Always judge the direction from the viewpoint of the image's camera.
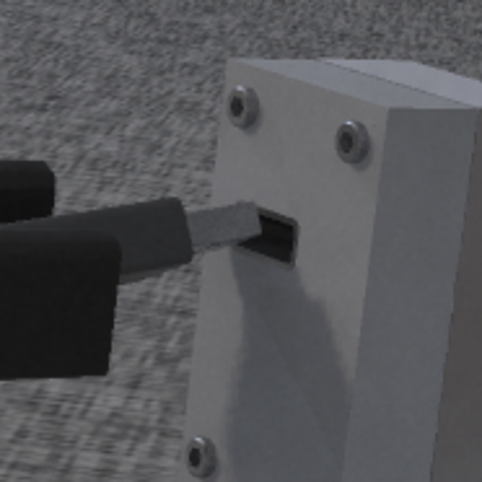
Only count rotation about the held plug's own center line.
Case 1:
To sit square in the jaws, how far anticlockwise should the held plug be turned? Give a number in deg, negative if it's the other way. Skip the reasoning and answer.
-28

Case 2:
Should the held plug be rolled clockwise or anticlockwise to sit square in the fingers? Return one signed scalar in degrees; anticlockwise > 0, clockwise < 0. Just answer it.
-28

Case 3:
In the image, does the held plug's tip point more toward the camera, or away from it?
Away
